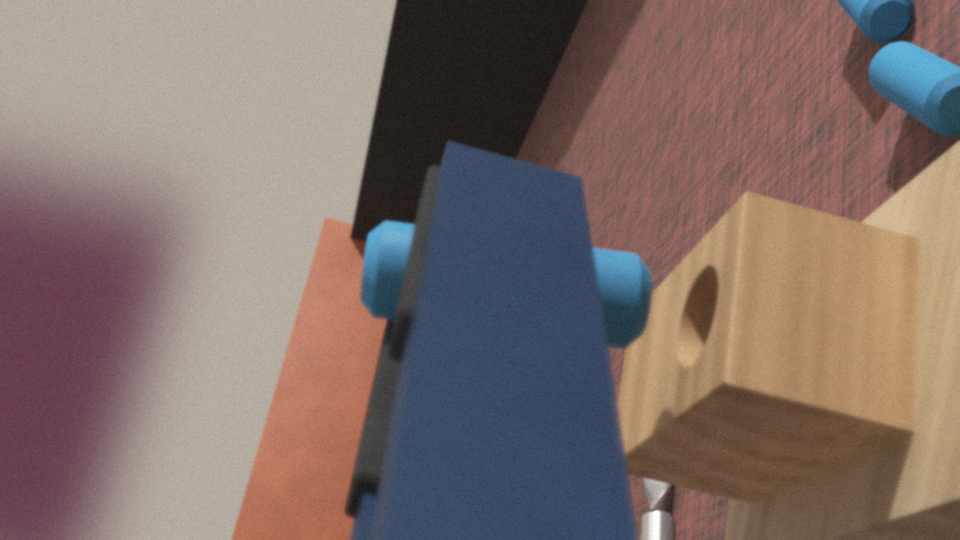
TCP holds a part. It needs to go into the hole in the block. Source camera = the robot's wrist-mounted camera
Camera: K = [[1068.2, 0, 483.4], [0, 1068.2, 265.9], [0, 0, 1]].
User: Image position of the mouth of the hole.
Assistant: (697, 316)

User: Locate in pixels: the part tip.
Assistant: (643, 303)

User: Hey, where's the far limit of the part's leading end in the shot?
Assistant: (637, 301)

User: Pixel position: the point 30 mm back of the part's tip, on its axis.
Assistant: (428, 275)

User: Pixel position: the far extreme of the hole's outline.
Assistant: (682, 312)

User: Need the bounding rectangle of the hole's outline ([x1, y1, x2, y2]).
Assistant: [677, 265, 718, 367]

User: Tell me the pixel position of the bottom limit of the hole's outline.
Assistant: (683, 367)

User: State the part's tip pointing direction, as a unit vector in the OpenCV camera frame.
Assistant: [0.99, 0.13, 0.05]

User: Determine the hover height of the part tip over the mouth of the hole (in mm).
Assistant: 7.9 mm

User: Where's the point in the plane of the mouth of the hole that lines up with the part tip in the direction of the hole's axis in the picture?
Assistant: (697, 317)

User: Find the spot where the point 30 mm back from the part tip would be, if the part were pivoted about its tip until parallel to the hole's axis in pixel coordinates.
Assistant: (434, 248)

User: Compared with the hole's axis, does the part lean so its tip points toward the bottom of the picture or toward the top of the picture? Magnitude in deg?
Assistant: up, 7°

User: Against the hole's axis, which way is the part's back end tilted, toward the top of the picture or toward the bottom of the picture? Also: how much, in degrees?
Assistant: down, 7°

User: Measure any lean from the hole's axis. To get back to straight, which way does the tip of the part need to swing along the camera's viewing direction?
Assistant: Away from the camera

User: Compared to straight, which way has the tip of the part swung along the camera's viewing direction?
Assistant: Toward the camera

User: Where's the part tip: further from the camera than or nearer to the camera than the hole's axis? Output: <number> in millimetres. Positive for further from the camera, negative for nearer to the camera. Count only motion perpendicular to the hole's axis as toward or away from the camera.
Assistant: -0.2
